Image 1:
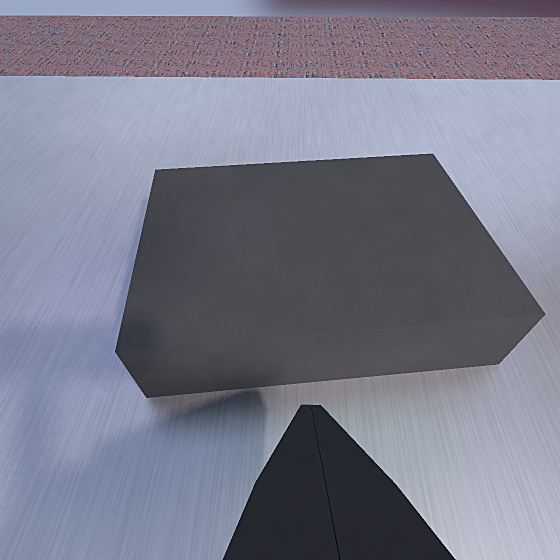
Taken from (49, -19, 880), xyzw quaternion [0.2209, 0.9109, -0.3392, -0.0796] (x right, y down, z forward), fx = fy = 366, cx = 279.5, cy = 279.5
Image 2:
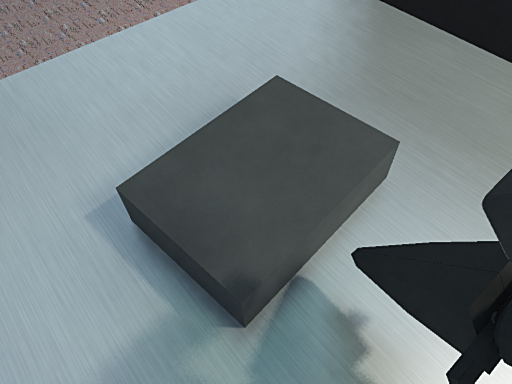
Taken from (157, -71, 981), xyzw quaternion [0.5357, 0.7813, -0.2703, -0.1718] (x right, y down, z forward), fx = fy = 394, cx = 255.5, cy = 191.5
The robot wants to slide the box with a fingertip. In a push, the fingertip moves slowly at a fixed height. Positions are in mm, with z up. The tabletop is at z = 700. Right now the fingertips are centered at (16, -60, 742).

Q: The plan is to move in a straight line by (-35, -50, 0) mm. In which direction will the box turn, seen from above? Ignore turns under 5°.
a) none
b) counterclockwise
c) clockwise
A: a

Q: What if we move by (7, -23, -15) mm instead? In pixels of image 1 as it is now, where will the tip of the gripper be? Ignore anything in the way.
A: (267, 387)
